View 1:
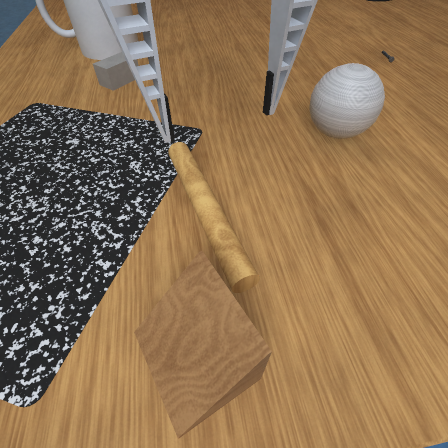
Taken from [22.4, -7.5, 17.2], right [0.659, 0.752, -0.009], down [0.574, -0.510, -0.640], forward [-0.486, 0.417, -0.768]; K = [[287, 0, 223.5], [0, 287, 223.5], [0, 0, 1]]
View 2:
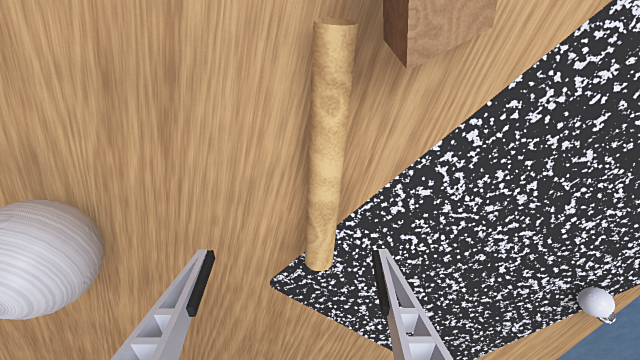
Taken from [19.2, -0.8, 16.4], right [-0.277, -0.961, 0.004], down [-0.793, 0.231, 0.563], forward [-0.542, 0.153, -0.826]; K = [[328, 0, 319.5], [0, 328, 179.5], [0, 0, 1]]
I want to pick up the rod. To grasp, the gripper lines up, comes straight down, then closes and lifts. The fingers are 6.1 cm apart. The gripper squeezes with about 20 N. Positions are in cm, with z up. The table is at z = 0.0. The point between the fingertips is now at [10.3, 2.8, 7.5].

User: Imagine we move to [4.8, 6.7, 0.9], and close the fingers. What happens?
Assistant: A finger hits the rod on the way in.

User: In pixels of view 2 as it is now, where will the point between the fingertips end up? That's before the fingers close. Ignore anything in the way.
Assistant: [270, 245]

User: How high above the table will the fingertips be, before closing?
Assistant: 0.9 cm
